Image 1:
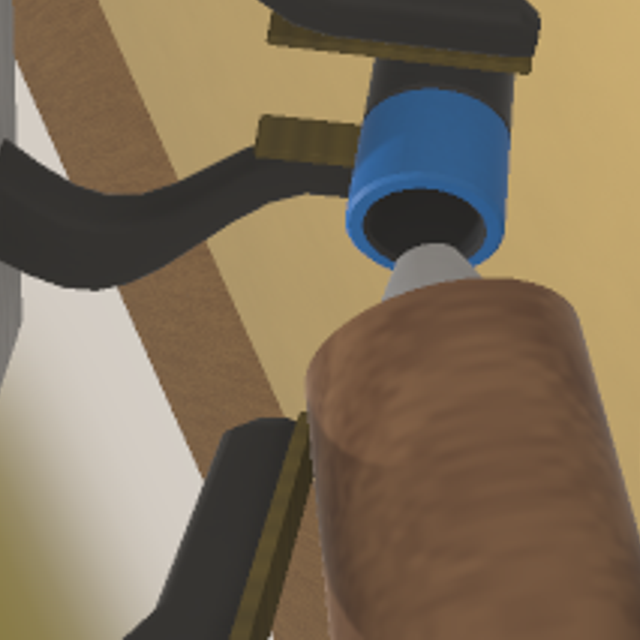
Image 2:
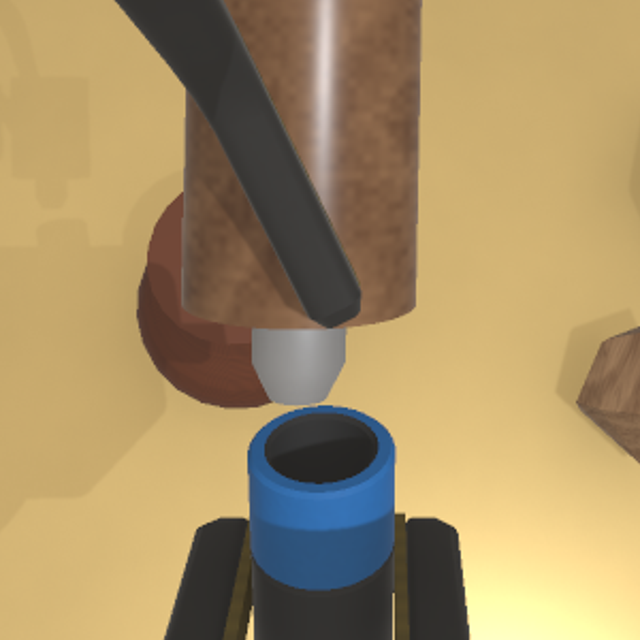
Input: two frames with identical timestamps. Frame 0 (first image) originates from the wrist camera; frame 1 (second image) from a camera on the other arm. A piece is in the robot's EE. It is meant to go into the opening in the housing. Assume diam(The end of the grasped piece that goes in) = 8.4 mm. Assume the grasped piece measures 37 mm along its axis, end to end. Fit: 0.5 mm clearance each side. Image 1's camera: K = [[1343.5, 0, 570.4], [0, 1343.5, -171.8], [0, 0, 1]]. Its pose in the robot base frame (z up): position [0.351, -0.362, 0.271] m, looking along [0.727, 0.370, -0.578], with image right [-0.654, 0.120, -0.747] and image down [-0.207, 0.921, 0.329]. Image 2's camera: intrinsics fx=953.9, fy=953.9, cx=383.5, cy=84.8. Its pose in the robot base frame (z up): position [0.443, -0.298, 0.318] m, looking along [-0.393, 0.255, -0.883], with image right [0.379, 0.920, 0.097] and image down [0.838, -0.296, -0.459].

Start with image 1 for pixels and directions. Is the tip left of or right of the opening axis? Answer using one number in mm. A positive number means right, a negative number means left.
0.5
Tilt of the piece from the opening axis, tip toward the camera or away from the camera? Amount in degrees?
toward, 2°
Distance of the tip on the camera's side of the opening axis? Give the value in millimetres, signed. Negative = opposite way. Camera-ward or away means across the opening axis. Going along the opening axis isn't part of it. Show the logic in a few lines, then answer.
Image 1: tip at [427, 263], opening at [424, 229]
Image 2: tip at [298, 396], opening at [321, 446]
Let g be the gap along the axis, d the offset away from image 1's camera, and s the offset to the right in image 1
s ≈ 0.5 mm
In image 1 it looks 2.6 mm out along the axis: 0.79 g + 0.62 d = 2.6
In image 2 it looks -2.1 mm across the axis (right is positive): 1.0 d = -2.1
Solving: g = 4.9 mm, d = -2.1 mm
Final answer: 2.1
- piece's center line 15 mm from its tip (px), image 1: [461, 443]
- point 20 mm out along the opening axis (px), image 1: [396, 457]
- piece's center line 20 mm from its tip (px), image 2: [302, 174]
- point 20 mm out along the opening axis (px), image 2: [318, 243]
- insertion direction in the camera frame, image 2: [0.00, 0.97, 0.26]
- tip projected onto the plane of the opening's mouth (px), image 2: [299, 443]
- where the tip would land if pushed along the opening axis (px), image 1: [433, 214]
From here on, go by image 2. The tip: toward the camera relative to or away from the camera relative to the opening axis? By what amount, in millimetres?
away, 0.6 mm
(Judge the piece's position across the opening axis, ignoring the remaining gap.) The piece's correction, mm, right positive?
2.0 mm
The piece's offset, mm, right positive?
-2.0 mm
